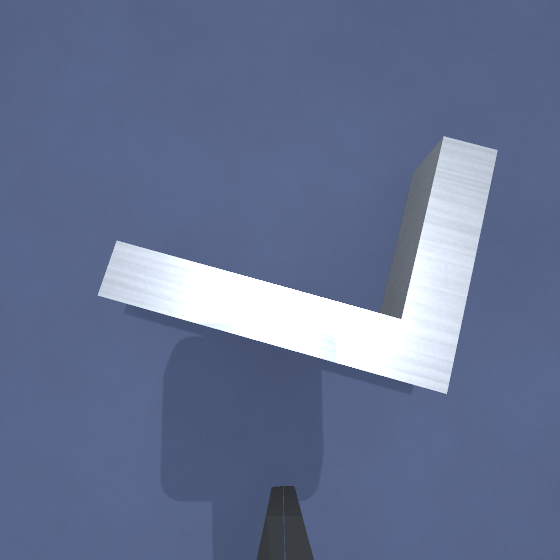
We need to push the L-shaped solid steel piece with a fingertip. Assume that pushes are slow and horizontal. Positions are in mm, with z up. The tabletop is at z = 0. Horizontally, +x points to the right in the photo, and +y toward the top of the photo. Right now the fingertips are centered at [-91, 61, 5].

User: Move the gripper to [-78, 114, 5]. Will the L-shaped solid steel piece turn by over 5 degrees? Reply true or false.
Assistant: false

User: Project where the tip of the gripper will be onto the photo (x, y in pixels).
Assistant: [323, 311]

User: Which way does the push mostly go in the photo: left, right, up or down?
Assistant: up
